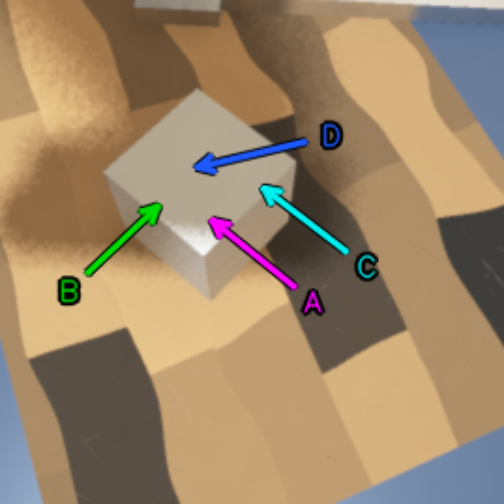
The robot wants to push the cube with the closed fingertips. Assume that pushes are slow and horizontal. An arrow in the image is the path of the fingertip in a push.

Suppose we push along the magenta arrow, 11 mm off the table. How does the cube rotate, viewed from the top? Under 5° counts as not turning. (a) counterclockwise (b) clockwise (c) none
c

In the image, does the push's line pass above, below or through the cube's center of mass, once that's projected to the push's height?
Through it

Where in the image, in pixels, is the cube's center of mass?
(204, 198)

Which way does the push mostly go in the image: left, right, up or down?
left
